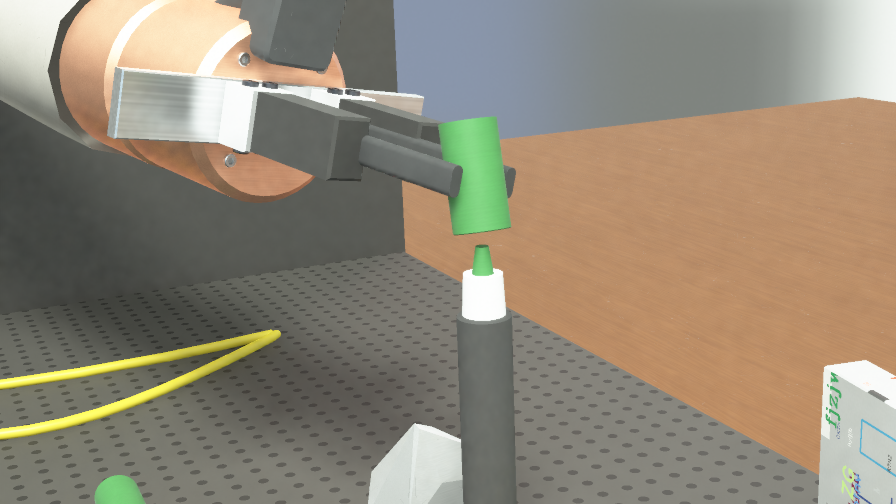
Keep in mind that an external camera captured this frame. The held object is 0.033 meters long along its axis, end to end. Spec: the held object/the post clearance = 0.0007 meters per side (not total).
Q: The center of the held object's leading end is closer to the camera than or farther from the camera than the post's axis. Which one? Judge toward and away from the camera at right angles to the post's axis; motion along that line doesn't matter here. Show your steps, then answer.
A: Lower end at (482, 231), post at (482, 246)
Gap along the axis ≈ 4.0 mm
Pushed straight on, it lands at (482, 244)
Its miss has a component of 2.0 px farther from the camera
Scale that way ≈ 0.83 px/mm
Offset = 2.0 / 0.83 = 2.4 mm
Answer: Farther
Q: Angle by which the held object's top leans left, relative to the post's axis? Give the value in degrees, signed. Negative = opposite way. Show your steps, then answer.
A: Lower end at (482, 231)
30 mm back along its center line: (468, 132)
If it were straight, that would be at (479, 132)
The difference has a component of 10.4 px left
At about 3.36 px/mm, that's 10.4 / 3.36 = 3.1 mm
Its top leans asin(3.1 / 30) = 6° that way, so its lower end points right
Answer: 6
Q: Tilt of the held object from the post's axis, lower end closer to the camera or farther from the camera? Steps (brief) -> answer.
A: If it were straight, the held object would be seen about 76° from end-on
It's seen about 88° from end-on
Its top leans 88 - 76 = 12° farther from the camera, so its lower end points closer to the camera
Answer: Closer
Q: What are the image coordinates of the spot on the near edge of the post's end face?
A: (482, 247)
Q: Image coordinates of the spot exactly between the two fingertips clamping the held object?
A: (483, 182)
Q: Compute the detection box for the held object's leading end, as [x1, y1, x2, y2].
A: [453, 227, 511, 235]
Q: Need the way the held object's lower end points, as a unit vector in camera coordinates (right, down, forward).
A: [0.13, 0.99, 0.05]
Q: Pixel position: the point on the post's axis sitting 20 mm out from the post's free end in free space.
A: (479, 180)
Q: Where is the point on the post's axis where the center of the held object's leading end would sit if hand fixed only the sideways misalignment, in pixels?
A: (481, 233)
